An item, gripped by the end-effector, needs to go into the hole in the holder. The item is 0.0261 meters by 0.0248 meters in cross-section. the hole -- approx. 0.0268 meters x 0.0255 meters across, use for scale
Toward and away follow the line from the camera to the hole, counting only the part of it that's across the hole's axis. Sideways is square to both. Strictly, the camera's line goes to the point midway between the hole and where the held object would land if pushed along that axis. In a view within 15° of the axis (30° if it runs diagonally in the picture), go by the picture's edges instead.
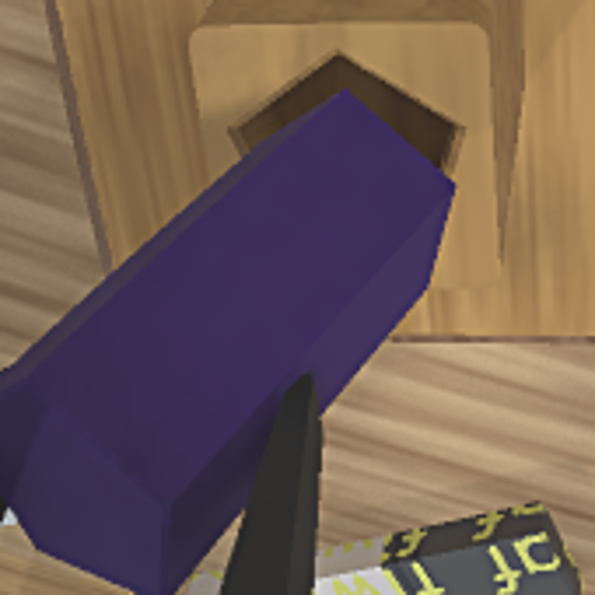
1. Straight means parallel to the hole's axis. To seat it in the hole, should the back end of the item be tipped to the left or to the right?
right

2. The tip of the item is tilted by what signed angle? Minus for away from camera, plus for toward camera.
+9°

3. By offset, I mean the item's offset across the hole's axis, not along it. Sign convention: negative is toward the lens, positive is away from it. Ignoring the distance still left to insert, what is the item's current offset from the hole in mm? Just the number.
-1

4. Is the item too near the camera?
Yes

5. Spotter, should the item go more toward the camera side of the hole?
No

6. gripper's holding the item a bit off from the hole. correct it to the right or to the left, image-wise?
to the left
